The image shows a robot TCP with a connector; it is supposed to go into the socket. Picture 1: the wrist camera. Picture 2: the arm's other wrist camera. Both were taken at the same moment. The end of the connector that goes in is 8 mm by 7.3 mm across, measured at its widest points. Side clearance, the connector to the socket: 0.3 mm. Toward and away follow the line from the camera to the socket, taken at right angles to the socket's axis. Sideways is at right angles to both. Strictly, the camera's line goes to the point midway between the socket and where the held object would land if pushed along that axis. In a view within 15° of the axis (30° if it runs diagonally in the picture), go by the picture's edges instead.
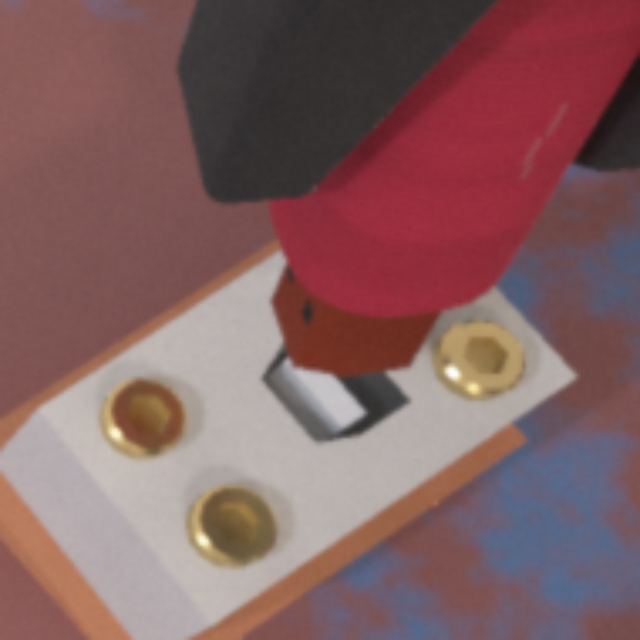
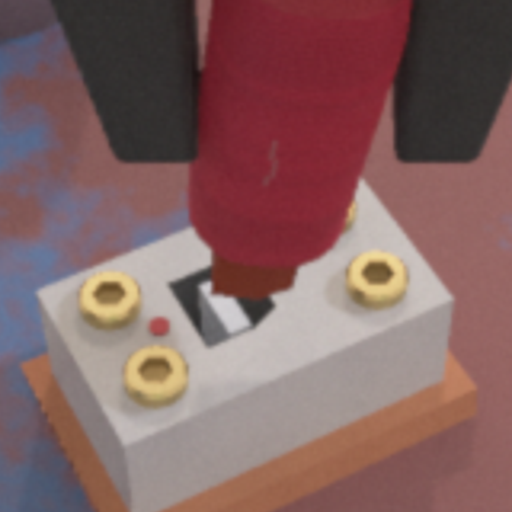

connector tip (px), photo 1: (335, 328)
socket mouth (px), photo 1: (329, 383)
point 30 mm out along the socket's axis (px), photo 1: (557, 211)
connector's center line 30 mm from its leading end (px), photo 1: (475, 39)
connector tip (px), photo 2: (252, 259)
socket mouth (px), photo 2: (224, 299)
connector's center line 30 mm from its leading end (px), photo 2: (293, 76)
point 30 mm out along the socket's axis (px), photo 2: (213, 71)
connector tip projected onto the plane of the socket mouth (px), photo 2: (253, 312)
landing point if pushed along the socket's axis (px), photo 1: (287, 367)
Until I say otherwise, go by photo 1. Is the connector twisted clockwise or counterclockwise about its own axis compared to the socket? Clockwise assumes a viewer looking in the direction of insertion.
clockwise
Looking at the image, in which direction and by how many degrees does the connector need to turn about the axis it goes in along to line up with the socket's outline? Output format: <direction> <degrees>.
counterclockwise 29
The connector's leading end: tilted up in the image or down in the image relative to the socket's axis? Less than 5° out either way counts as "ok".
down
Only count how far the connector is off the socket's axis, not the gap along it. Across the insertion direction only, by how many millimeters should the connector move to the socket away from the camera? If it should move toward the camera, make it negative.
+1.5 mm
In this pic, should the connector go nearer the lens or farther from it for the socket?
Farther
